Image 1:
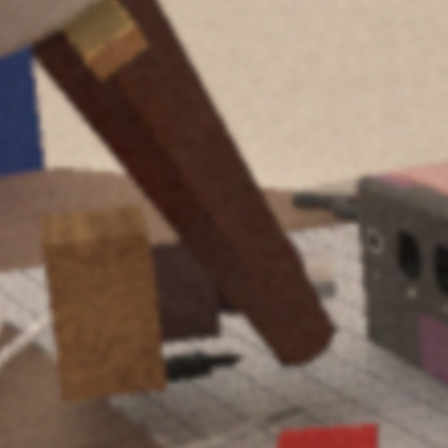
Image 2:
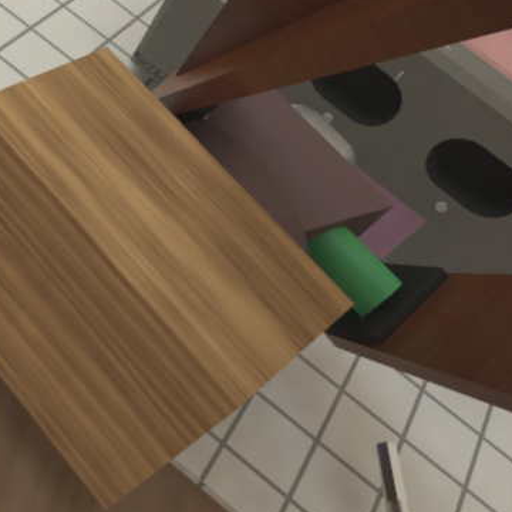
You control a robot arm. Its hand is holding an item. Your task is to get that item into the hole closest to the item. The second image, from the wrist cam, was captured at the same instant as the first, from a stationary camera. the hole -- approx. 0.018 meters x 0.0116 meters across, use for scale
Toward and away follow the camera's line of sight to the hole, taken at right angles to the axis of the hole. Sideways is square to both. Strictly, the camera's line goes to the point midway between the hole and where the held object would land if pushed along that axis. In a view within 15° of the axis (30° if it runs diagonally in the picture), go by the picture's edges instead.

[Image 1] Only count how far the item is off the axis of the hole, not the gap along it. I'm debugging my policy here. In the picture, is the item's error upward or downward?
Downward
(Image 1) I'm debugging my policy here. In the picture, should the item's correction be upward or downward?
Upward
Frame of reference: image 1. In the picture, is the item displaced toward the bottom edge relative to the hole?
Yes
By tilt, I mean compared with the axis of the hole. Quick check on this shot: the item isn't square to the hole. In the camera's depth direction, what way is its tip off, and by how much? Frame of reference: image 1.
Toward the camera, 11°
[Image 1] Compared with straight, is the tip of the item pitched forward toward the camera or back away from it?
The tip is pitched forward toward the camera.
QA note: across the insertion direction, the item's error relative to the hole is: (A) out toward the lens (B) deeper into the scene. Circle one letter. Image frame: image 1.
A
